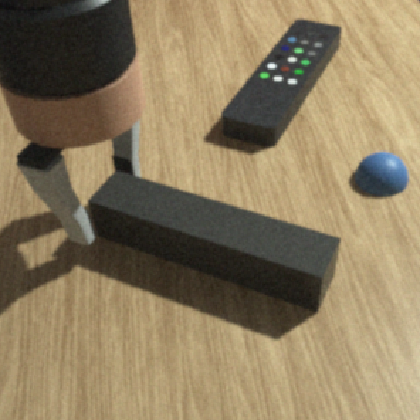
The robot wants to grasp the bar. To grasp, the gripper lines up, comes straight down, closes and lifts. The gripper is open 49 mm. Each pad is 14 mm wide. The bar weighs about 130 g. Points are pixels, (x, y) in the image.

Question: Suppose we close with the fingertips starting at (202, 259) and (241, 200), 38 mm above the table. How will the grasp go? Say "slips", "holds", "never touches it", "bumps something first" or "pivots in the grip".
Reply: never touches it
